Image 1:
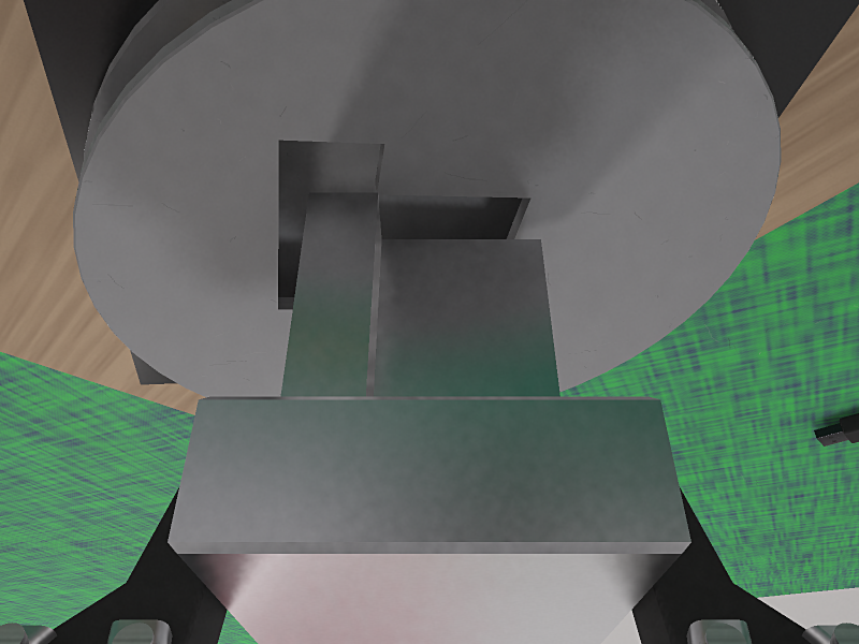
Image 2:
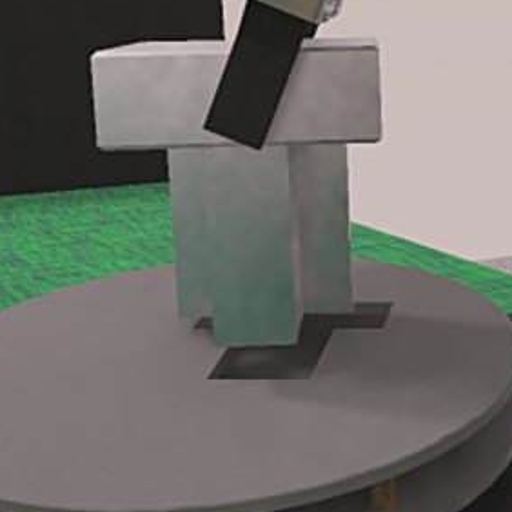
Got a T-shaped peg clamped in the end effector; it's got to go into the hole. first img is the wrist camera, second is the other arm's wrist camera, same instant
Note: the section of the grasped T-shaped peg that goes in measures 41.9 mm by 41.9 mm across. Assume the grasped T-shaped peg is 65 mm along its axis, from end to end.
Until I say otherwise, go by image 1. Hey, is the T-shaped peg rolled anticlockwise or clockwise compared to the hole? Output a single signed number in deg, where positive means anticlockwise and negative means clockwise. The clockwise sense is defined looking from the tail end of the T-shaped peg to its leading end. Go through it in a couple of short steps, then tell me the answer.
Across its leading end, its midline runs from [323, 270] to [535, 270]
Matched to the hole, that would run from [323, 258] to [531, 281]
So it's rolled about 10° anticlockwise
So: 10
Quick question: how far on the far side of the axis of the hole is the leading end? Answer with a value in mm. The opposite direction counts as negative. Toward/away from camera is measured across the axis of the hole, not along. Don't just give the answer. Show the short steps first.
Image 1: leading end at [429, 270], hole at [400, 237]
Image 2: leading end at [263, 323], hole at [281, 338]
Let g be the gap along the axis, d the offset away from image 1's camera, and s the offset to the right in image 1
s ≈ 4.5 mm
In image 1 it looks 7.1 mm out along the axis: 0.76 g + 0.65 d - 0.01 s = 7.1
In image 2 it looks -4.0 mm across the axis (right is positive): -1.0 d + 0.01 s = -4.0
Solving: g = 5.9 mm, d = 4.0 mm
So: 4.0
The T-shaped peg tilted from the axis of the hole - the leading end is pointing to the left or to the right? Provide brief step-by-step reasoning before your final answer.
Leading end at [429, 270]
50 mm back along its center line: [429, 515]
If it were straight, that would be at [474, 515]
The difference has a component of 44.1 px to the left
At about 6.33 px/mm, that's 44.1 / 6.33 = 7.0 mm
Its tail end leans asin(7.0 / 50) = 8° that way, so its leading end points to the right
So: right
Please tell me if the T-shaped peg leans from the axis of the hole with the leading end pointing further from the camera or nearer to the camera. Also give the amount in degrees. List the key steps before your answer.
If it were straight, the T-shaped peg would be seen about 52° from end-on
It's seen about 50° from end-on
Its tail end leans 52 - 50 = 2° nearer to the camera, so its leading end points further from the camera
So: 2° further
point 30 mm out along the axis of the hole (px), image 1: [421, 367]
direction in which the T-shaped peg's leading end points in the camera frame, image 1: [0.00, -0.81, 0.58]
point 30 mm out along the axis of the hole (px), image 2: [270, 219]
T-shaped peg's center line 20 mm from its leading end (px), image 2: [258, 239]
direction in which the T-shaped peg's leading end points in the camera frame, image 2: [0.02, 0.98, 0.20]
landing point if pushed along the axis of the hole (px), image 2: [265, 346]
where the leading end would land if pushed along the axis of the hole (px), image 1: [425, 246]
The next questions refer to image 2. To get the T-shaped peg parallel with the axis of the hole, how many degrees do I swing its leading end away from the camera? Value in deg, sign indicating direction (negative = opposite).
8
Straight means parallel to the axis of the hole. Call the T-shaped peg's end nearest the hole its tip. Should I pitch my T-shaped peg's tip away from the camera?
Yes.
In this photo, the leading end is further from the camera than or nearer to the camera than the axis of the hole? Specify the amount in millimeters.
4.5 mm nearer
